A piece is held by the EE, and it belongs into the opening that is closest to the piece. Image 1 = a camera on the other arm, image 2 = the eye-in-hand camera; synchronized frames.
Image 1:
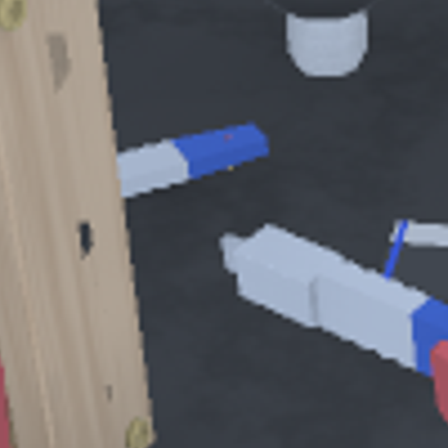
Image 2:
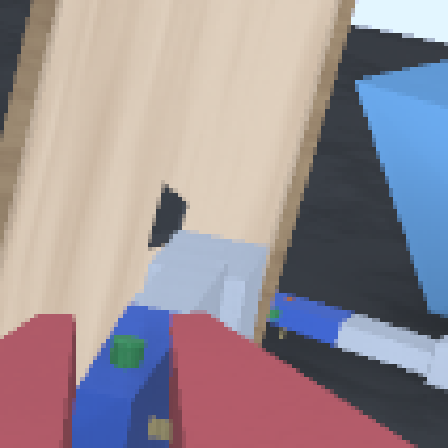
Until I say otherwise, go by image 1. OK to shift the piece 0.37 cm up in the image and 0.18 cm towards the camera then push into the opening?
No. That move goes the wrong way. Swing the piece's tail end 7 deg up in the image and 9 deg away from the camera, pivoting on its tip. Turn it 5 deg clockwise, as seen from its tail end. Shift the piece 0.37 cm down in the image and 0.18 cm towards the camera. Then guide it straight in.
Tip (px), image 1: (228, 248)
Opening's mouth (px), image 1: (86, 236)
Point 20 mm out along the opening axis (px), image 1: (205, 270)
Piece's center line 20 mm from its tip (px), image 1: (338, 296)
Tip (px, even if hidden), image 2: (224, 271)
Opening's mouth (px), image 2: (169, 219)
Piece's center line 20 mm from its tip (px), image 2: (184, 327)
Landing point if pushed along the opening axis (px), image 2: (212, 210)
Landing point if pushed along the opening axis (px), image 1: (99, 213)
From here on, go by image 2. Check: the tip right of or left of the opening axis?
Right
